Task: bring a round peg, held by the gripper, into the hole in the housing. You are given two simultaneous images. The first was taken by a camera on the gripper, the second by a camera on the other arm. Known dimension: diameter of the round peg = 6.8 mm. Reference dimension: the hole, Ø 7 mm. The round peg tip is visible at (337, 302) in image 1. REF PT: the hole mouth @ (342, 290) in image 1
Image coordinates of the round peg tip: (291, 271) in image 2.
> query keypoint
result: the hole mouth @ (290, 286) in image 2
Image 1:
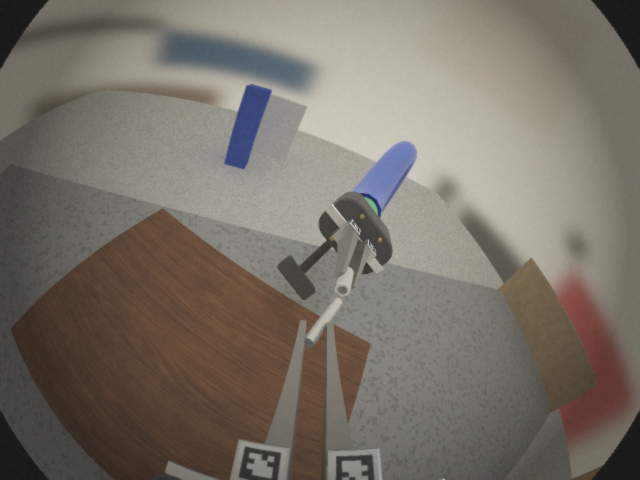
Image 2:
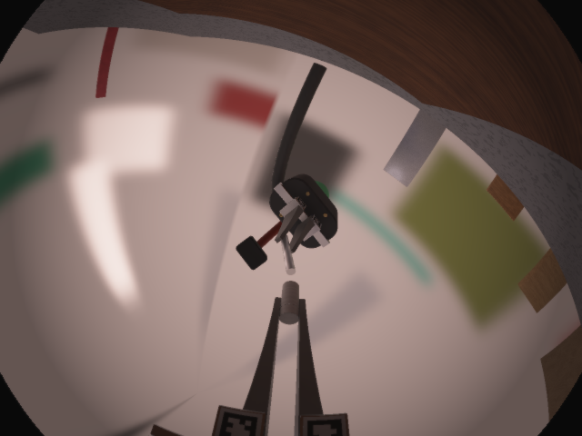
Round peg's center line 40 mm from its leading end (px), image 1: (311, 337)
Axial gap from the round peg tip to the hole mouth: 14.8 mm
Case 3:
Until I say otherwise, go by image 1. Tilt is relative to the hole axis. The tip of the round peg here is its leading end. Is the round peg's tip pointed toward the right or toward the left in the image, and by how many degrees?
Toward the right, 11.6°
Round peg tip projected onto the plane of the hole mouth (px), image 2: (290, 285)
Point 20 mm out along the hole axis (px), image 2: (292, 268)
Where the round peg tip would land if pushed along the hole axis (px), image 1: (340, 290)
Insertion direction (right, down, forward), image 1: [0.22, -0.34, 0.91]
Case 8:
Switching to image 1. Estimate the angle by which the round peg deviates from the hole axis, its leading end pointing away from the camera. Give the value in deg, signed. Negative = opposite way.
+2.6
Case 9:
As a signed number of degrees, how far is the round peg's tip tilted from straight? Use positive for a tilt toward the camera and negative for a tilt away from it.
-2.6°
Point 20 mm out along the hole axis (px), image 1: (338, 306)
